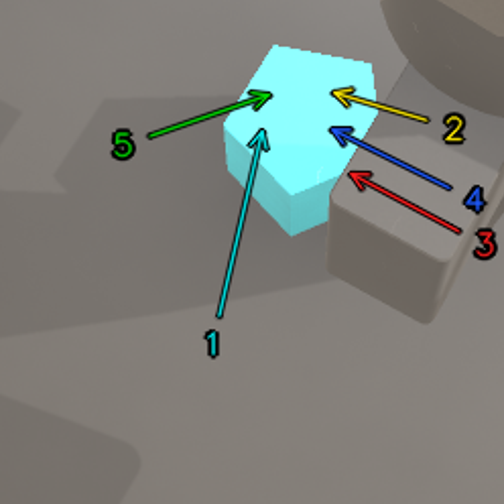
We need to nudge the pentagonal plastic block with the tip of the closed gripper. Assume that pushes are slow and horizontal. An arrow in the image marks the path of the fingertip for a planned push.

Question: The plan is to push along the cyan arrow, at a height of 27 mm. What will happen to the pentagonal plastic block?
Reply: It slides, and turns clockwise by about 20° (seen from above).

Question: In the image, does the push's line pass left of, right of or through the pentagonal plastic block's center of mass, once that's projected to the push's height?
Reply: Left of it

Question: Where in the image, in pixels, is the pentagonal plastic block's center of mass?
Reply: (307, 139)

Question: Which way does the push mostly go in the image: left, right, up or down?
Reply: up
